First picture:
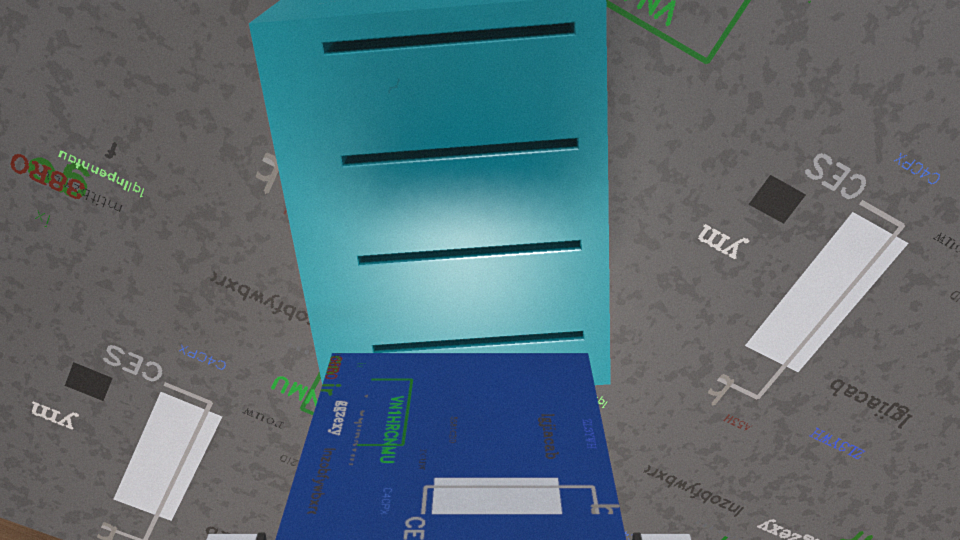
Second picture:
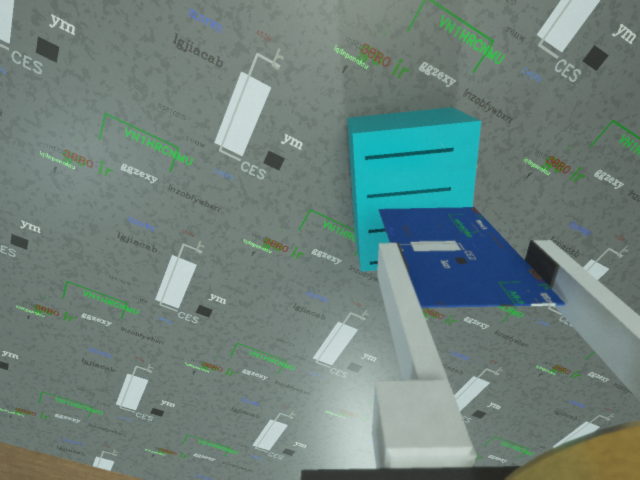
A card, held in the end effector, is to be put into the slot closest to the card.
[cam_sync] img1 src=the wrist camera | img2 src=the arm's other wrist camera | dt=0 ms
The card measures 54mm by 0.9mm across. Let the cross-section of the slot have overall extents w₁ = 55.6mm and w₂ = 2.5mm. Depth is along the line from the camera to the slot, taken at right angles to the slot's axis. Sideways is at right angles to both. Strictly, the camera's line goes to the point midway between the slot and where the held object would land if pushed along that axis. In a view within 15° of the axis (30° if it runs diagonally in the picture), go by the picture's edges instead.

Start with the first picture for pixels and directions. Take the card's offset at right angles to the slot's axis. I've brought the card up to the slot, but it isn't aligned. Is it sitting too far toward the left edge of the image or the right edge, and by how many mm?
The left edge, 1.1 mm
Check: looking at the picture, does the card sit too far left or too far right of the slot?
Too far left
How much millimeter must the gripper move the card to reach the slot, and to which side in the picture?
1.1 mm to the right
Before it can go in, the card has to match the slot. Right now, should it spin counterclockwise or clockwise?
counterclockwise
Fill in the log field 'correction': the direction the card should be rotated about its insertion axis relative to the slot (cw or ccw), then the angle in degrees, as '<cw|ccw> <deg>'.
ccw 5
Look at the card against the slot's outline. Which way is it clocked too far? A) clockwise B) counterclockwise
A
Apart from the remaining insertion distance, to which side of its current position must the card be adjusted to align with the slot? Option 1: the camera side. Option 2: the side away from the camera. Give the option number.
1
